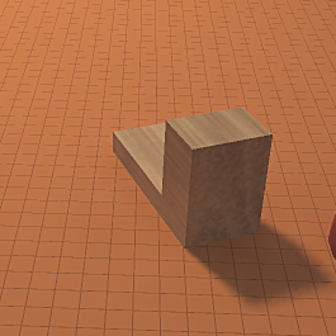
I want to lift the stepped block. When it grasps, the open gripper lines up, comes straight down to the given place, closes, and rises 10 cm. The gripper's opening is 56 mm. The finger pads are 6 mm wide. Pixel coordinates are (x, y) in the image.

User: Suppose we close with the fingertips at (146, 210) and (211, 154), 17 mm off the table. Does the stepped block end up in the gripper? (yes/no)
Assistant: no
